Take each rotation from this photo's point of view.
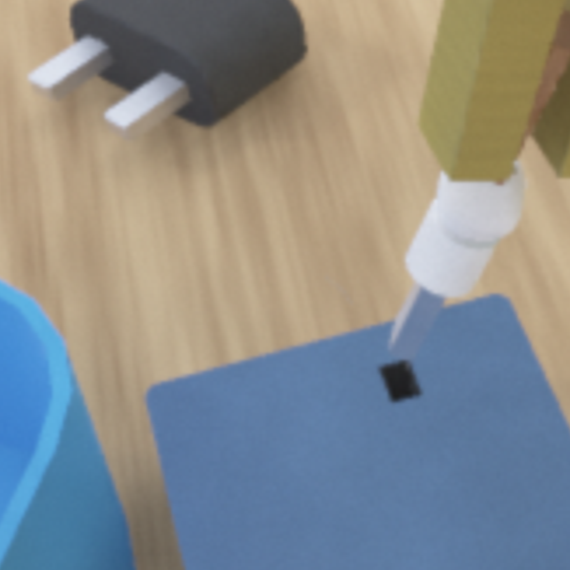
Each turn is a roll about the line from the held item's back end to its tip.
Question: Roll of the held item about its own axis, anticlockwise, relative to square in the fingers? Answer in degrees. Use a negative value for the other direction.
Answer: -27
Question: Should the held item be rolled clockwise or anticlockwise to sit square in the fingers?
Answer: anticlockwise
